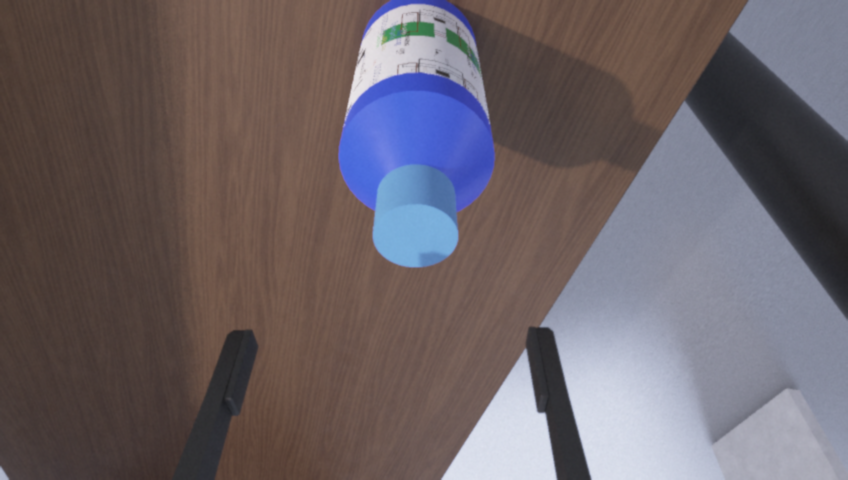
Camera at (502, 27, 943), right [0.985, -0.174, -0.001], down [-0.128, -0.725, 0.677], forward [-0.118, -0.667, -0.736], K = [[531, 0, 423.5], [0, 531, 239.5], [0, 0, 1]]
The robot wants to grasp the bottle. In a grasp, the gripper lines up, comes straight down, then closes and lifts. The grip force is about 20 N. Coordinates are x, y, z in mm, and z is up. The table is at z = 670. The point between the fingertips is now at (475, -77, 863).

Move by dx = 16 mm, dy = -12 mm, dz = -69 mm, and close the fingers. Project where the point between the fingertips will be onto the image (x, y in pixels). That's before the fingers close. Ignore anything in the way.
(452, 193)

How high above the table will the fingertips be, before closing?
124 mm

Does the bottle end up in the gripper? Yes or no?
Yes

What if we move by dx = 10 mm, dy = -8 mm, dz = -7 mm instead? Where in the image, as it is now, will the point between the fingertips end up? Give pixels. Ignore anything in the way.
(436, 329)

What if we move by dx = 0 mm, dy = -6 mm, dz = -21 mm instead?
(399, 289)

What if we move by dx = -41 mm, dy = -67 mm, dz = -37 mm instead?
(329, 373)
